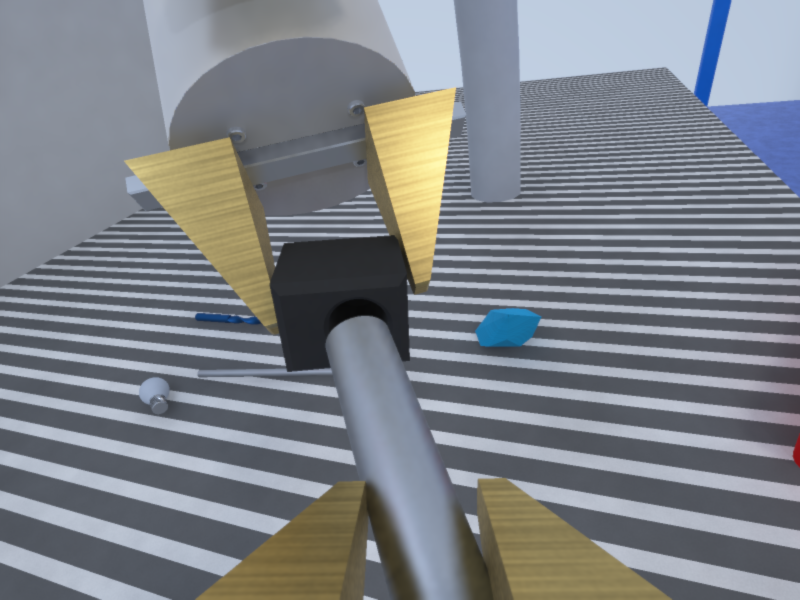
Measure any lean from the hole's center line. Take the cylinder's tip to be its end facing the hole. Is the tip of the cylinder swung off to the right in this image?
No.
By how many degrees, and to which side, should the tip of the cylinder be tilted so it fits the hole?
12° to the right
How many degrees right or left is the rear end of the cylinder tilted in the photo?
12° right.
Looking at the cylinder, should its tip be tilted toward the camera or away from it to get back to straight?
away
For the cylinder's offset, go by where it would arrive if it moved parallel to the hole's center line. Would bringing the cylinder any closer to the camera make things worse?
Yes
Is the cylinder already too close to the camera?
Yes
